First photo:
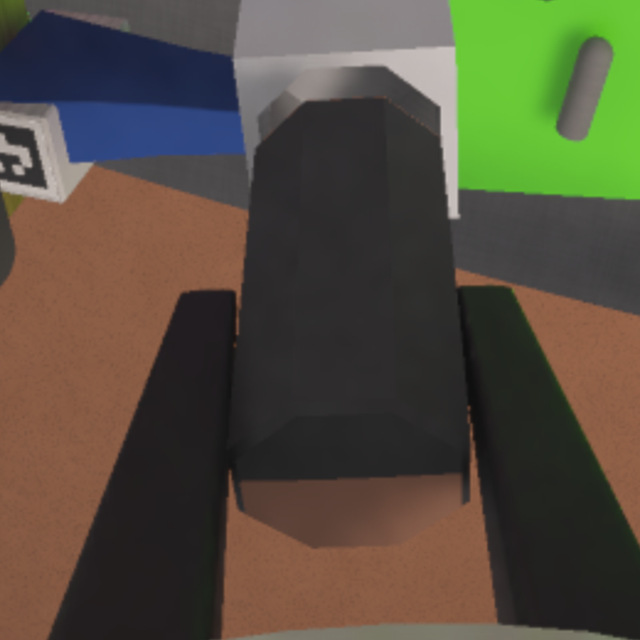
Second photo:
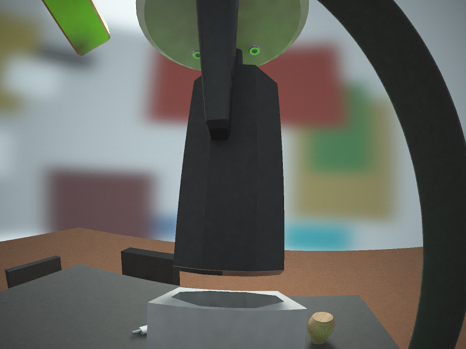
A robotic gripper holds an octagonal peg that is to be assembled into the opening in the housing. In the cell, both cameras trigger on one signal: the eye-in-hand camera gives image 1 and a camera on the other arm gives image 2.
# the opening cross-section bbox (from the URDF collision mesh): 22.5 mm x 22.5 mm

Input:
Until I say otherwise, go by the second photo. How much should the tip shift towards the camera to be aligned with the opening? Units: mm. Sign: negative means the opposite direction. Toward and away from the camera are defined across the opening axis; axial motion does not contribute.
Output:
0
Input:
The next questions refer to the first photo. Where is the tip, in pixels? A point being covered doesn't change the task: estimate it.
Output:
[350, 169]
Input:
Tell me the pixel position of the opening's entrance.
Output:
[350, 142]
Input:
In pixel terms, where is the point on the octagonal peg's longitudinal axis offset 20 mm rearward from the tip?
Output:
[350, 282]
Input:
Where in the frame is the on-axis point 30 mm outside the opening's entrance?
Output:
[351, 311]
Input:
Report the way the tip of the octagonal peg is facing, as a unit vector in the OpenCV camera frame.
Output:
[0.03, -0.50, 0.86]
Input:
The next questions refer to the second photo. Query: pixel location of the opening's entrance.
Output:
[227, 297]
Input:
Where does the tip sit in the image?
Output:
[228, 273]
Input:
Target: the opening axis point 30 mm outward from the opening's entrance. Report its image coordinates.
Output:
[232, 166]
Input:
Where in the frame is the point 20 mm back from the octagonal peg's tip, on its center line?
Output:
[232, 184]
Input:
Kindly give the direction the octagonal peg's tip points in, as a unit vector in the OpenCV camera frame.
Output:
[-0.04, 0.94, -0.33]
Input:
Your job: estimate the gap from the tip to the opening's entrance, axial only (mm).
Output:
6
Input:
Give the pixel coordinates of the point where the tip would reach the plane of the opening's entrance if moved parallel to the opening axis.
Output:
[227, 297]
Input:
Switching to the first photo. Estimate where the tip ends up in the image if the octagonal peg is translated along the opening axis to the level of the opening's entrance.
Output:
[350, 141]
